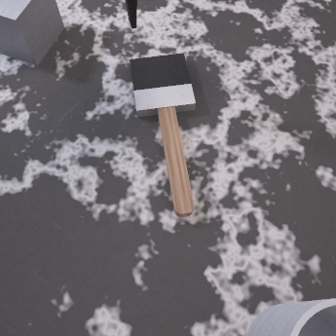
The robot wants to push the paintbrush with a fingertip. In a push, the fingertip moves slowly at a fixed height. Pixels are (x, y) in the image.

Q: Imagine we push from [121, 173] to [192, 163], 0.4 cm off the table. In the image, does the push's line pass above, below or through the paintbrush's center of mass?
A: Below it

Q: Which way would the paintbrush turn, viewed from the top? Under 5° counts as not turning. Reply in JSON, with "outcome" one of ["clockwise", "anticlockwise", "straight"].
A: {"outcome": "anticlockwise"}
